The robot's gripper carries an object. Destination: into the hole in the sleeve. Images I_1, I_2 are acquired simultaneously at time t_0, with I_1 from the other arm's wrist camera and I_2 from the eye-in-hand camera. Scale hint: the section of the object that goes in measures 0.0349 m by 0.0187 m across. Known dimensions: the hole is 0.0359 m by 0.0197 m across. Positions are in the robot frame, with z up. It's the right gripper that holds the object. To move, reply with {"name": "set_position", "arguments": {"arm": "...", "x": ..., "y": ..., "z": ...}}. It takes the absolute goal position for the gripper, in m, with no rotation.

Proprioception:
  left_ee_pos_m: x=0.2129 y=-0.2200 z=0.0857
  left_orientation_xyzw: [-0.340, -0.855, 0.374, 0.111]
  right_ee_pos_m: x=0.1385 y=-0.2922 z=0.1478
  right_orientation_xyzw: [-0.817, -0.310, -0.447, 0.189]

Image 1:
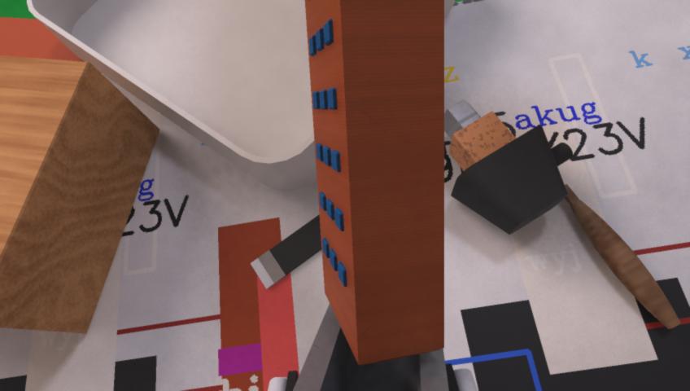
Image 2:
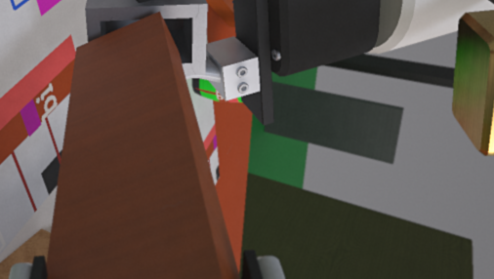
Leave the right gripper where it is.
{"name": "set_position", "arguments": {"arm": "right", "x": 0.1385, "y": -0.2922, "z": 0.1478}}
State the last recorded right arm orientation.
[-0.817, -0.310, -0.447, 0.189]
